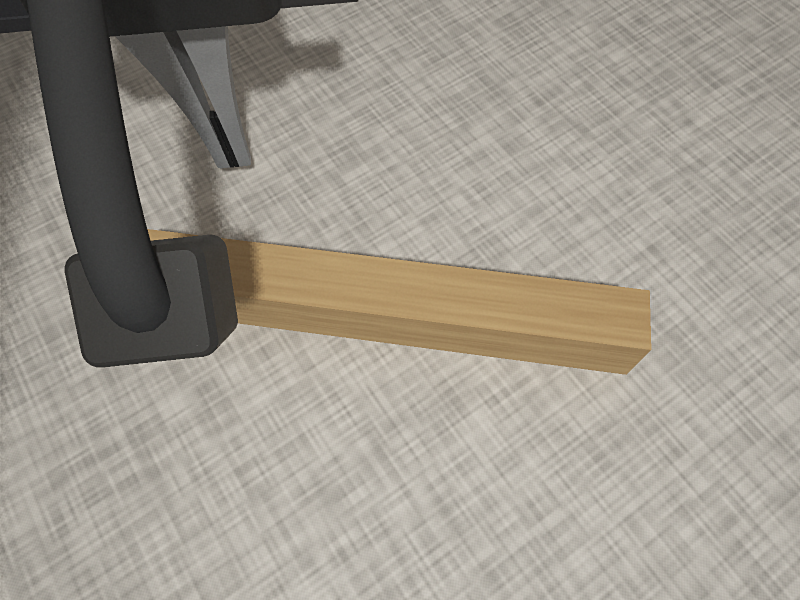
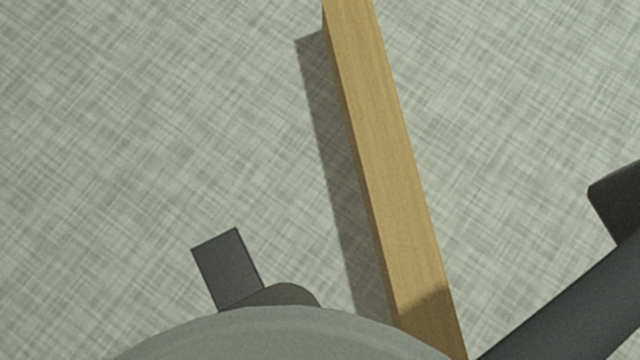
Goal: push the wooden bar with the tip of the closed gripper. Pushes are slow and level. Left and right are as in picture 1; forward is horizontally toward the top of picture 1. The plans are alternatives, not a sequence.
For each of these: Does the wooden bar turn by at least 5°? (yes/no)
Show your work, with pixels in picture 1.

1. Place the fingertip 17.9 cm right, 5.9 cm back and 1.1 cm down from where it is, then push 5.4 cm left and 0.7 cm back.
Center of mass: (386, 301)
Path: (621, 282) to (503, 296)
The line of the push goes through the center of mass.
That leaves almost no lever to turn it.
Answer: no

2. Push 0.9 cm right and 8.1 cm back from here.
Center of mass: (386, 301)
Path: (235, 164) to (234, 319)
Looking along the push, its line passes 6.5 cm right of the center of mass.
Pushing on the right turns it counterclockwise.
Answer: yes

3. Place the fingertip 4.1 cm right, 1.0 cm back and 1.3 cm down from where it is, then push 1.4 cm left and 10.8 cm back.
Center of mass: (386, 301)
Path: (322, 196) to (275, 412)
Looking along the push, its line passes 4.0 cm right of the center of mass.
Pushing on the right turns it counterclockwise.
Answer: yes

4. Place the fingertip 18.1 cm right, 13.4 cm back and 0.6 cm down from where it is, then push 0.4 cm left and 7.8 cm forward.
Center of mass: (386, 301)
Path: (657, 445) to (617, 269)
Looking along the push, its line passes 10.4 cm right of the center of mass.
Pushing on the right turns it counterclockwise.
Answer: yes

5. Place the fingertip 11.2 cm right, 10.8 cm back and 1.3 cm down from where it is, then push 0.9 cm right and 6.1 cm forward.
Center of mass: (386, 301)
Path: (476, 388) to (488, 262)
Looking along the push, its line passes 4.3 cm right of the center of mass.
Pushing on the right turns it counterclockwise.
Answer: yes

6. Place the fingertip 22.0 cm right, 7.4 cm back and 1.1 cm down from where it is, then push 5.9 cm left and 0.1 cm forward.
Center of mass: (386, 301)
Path: (717, 312) to (583, 311)
The line of the push goes through the center of mass.
That leaves almost no lever to turn it.
Answer: no
